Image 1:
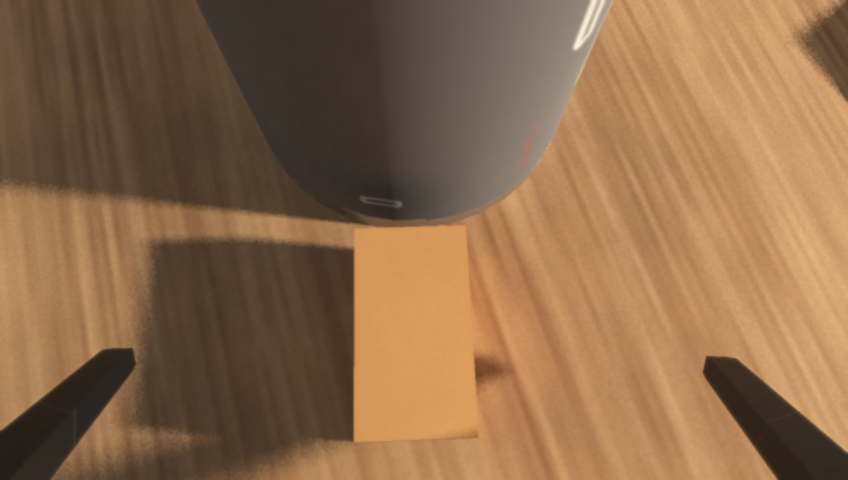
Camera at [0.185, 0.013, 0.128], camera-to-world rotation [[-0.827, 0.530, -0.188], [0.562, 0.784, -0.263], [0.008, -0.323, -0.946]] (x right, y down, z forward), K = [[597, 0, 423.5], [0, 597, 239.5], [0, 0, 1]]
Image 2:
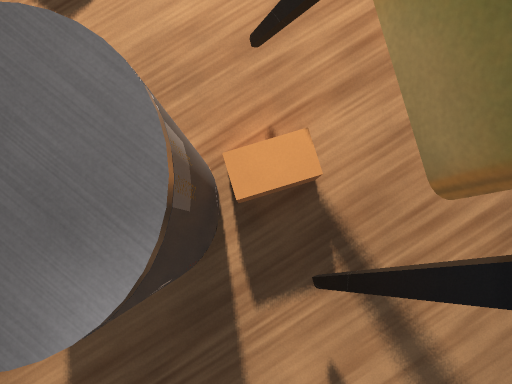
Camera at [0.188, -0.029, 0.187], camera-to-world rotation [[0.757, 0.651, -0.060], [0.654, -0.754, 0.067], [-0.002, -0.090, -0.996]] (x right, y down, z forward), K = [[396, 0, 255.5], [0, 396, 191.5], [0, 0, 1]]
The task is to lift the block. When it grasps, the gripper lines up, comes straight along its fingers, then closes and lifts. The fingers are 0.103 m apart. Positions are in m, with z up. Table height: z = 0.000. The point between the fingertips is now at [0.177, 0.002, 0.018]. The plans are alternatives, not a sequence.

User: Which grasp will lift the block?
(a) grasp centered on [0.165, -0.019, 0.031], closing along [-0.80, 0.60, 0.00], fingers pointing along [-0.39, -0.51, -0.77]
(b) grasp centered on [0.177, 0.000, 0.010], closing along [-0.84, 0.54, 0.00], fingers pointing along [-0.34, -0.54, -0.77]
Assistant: (b)

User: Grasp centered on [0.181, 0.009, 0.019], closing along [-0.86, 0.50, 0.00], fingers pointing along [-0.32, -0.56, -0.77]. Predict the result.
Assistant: It's held firmly, and lifts cleanly.

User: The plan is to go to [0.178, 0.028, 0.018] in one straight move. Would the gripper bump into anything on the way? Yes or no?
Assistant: No

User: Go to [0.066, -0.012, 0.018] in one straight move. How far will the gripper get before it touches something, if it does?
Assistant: About 0.049 m

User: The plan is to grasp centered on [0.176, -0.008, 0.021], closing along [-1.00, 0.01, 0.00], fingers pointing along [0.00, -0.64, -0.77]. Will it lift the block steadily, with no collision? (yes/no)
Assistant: no

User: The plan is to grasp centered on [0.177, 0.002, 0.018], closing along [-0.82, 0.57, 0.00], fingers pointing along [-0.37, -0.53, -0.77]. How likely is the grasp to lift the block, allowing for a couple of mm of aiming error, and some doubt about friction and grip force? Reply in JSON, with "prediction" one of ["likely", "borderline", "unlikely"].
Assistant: {"prediction": "likely"}

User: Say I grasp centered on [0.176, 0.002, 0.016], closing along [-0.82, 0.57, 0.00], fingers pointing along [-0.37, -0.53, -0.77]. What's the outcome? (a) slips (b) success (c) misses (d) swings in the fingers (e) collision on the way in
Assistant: b

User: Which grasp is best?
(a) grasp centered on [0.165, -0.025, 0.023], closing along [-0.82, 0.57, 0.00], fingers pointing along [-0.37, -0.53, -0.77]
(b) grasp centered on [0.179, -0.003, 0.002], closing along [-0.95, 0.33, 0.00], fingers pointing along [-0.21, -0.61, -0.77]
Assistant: (b)

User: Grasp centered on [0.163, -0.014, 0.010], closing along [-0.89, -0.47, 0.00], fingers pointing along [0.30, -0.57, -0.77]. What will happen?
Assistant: A finger hits the can on the way in.

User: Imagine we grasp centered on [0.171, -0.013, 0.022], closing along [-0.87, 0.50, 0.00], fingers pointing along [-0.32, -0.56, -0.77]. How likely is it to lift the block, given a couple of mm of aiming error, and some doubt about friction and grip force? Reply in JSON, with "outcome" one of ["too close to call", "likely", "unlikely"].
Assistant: {"outcome": "too close to call"}
